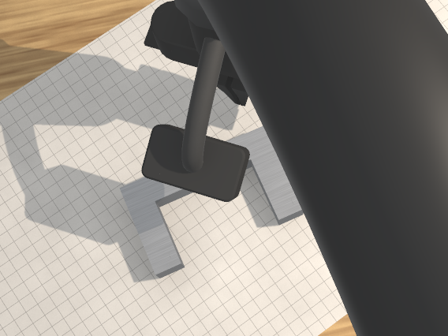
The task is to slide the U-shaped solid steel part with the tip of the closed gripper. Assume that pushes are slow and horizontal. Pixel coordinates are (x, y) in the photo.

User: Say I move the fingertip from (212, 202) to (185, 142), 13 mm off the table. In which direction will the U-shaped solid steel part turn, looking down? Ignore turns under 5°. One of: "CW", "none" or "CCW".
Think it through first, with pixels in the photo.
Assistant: In the photo, it goes mostly up.
The center of mass is at (207, 190).
The push's line passes through the center of mass.
Pushing up, through the center of mass, slides it with almost no turn.
Answer: none
